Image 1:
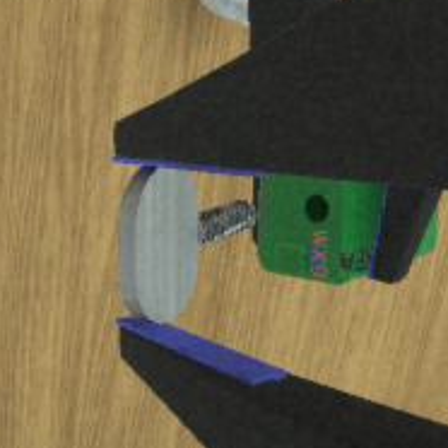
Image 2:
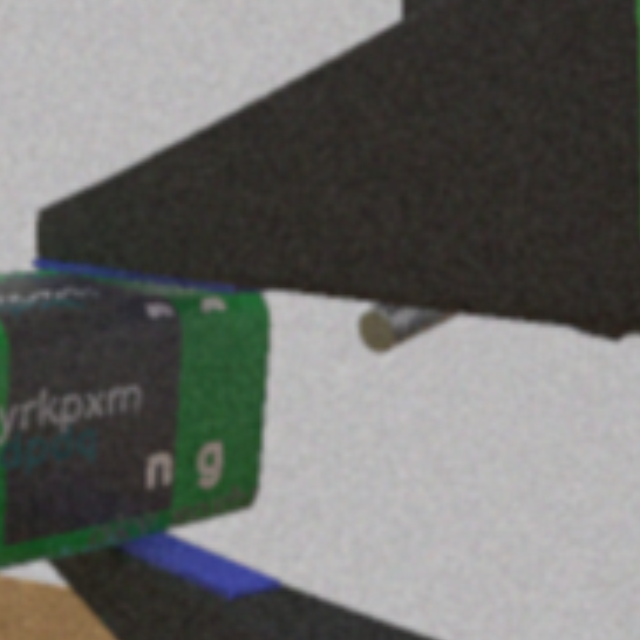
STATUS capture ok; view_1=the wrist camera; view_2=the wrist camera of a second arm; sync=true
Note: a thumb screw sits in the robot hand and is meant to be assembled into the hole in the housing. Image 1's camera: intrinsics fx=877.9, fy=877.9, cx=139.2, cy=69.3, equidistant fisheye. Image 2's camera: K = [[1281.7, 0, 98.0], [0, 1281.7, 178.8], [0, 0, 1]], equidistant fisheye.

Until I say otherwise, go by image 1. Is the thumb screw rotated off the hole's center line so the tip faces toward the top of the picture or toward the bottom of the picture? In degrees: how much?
4° up
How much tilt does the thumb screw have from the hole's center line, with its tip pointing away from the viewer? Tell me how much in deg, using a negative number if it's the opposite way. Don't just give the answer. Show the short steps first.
If it were straight, the thumb screw would be seen about 40° from end-on
It's seen about 30° from end-on
Its back end leans 40 - 30 = 10° toward the viewer, so its tip points away from the viewer
Final answer: 10
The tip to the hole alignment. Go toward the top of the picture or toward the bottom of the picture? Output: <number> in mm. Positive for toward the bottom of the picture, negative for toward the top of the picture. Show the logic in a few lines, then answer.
Tip at [244, 214], hole at [316, 208]
Gap along the axis ≈ 20.7 mm
Pushed straight in, it lands at [316, 200]
Its miss has a component of 8.1 px toward the top of the picture
Scale that way ≈ 5.59 px/mm
Offset = 8.1 / 5.59 = 1.4 mm
Final answer: 1.4
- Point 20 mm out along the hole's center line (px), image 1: [246, 222]
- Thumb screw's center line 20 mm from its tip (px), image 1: [176, 236]
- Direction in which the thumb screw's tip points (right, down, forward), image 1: [0.57, -0.02, 0.82]
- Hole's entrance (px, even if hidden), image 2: [222, 351]
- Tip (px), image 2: [374, 331]
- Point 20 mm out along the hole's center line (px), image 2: [359, 330]
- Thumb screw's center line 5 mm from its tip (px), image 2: [403, 318]
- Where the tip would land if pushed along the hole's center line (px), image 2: [233, 354]
